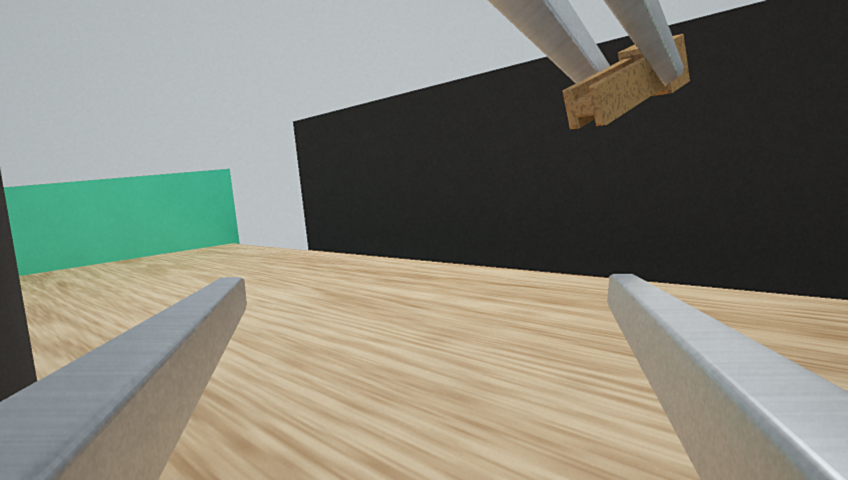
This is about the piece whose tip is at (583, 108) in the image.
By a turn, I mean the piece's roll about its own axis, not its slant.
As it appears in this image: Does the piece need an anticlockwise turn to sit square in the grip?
Yes
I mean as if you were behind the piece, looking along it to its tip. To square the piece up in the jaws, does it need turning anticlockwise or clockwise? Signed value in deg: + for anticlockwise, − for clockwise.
-25
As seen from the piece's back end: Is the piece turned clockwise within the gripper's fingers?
No
